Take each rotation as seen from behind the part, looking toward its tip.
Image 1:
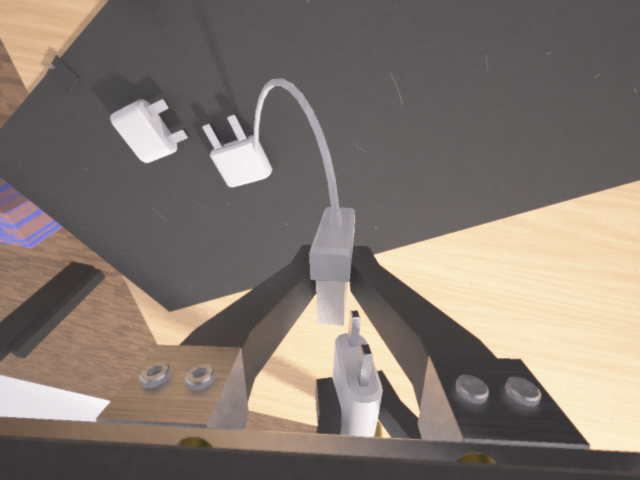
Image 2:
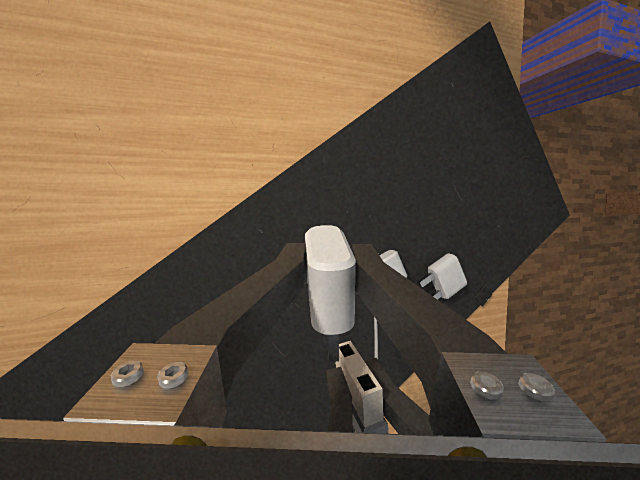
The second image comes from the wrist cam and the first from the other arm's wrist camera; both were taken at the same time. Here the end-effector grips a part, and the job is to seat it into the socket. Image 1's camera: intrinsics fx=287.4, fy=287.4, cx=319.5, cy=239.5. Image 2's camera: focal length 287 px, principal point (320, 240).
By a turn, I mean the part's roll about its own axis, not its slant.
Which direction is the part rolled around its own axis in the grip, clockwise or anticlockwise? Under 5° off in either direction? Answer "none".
anticlockwise
